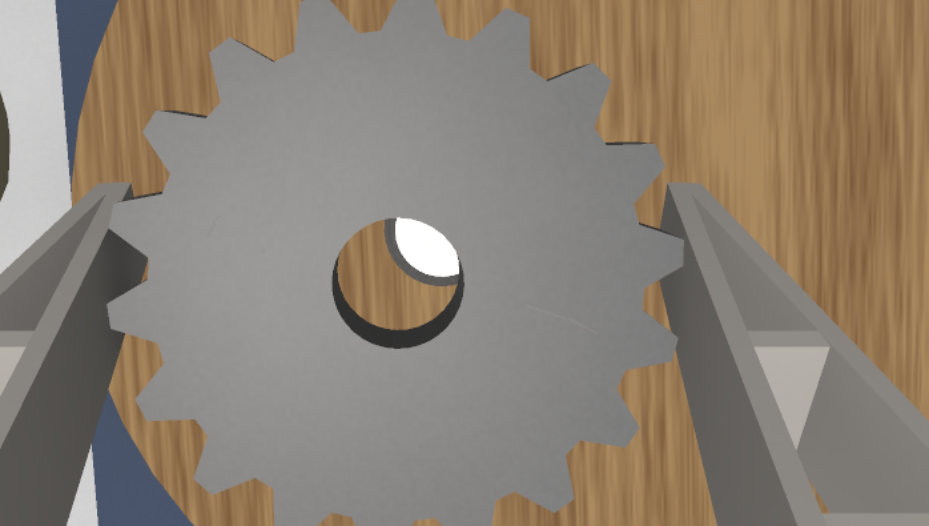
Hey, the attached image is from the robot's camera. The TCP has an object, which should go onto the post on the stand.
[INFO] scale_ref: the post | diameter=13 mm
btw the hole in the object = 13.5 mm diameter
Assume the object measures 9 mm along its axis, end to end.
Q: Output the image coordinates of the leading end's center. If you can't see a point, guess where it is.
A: (398, 270)
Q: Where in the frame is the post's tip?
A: (442, 230)
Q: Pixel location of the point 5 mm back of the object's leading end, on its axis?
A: (398, 277)
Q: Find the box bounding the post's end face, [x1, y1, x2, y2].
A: [395, 183, 488, 276]
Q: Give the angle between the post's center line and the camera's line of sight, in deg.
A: 5°
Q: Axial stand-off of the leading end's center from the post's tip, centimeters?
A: Hard to tell when looking along the axis: about 0.00 to 0.70 cm. A side view would help.
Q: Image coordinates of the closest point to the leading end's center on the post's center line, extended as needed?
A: (442, 231)
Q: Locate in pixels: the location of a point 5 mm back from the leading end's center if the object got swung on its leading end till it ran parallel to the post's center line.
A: (396, 276)
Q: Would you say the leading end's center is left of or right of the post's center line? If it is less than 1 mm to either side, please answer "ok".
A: left
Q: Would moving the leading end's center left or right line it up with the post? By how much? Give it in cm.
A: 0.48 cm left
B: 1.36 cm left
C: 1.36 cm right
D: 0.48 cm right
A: D
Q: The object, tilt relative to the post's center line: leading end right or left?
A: left
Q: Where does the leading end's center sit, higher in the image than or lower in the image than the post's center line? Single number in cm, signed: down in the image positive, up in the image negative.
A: 0.43
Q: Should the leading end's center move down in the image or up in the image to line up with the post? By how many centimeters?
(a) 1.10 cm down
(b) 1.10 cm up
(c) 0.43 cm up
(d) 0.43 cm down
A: c
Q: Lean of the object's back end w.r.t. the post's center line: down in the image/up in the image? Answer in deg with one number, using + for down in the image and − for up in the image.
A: 1
